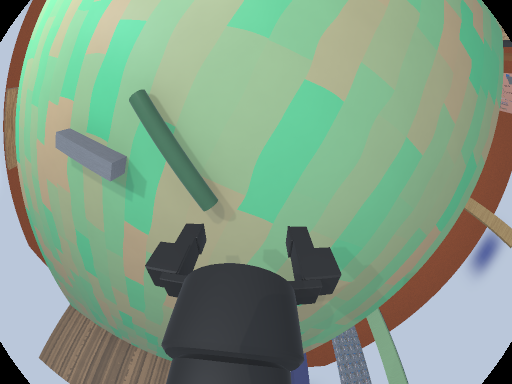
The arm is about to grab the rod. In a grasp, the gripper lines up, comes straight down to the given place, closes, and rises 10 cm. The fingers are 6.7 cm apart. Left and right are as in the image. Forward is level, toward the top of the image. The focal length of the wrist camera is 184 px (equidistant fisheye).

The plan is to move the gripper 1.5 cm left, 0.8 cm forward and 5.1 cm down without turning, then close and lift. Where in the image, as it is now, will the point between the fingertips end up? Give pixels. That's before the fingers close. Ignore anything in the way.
(234, 197)

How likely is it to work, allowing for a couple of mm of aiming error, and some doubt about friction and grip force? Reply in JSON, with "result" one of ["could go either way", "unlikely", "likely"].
{"result": "unlikely"}

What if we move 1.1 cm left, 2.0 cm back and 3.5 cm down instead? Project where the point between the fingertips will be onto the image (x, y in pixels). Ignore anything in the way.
(237, 228)

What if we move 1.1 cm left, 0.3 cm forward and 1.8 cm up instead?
(228, 245)
